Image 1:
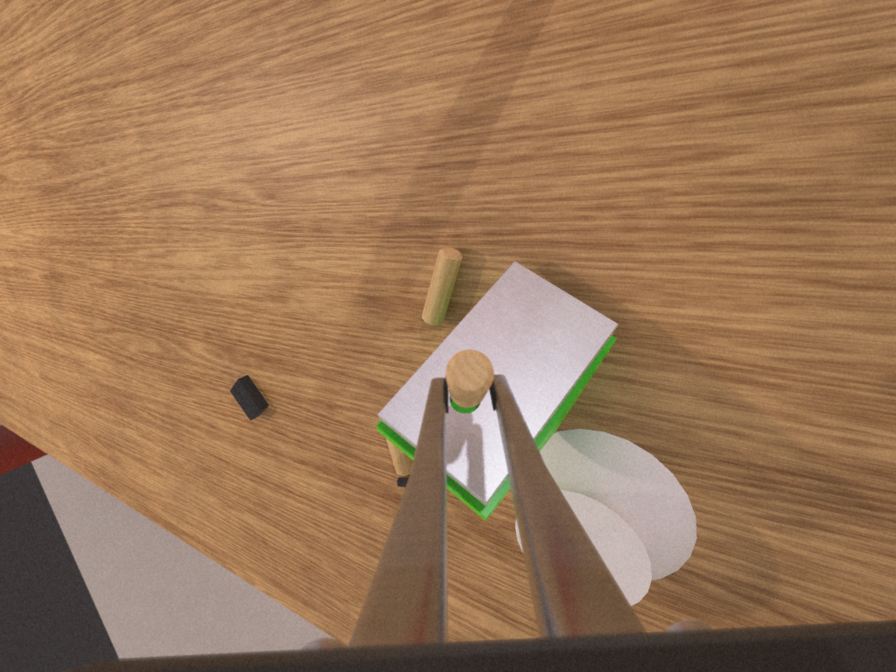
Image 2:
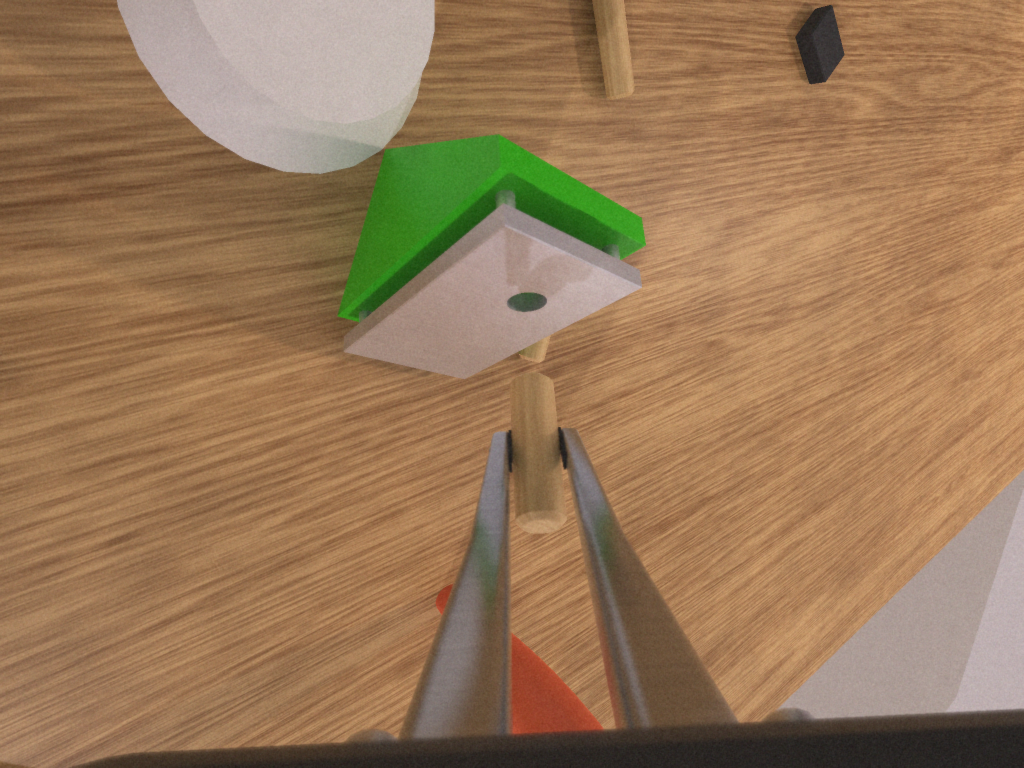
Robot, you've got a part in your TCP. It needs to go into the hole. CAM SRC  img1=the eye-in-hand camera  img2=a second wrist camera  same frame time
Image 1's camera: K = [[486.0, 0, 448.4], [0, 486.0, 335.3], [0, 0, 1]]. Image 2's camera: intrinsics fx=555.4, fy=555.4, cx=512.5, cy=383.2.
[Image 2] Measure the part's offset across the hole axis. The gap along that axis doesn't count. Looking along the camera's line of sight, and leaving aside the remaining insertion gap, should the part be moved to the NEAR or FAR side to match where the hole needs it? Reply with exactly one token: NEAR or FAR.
FAR
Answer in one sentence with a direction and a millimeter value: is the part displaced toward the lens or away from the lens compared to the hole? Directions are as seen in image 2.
It is displaced 7.2 mm toward the lens.
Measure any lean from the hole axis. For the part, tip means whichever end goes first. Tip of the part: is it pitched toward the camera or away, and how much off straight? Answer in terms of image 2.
Away, 15°
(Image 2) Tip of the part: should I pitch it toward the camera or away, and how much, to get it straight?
Toward, 15°
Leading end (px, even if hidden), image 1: (467, 389)
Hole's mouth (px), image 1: (465, 398)
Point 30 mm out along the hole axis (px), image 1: (464, 367)
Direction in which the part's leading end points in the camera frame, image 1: [0.02, 0.21, 0.98]
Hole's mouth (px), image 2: (526, 302)
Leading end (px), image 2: (531, 381)
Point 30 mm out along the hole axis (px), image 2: (533, 396)
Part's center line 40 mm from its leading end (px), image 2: (541, 522)
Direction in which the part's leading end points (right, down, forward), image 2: [-0.04, -0.82, 0.57]
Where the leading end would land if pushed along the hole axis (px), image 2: (524, 290)
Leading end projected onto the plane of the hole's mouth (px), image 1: (467, 416)
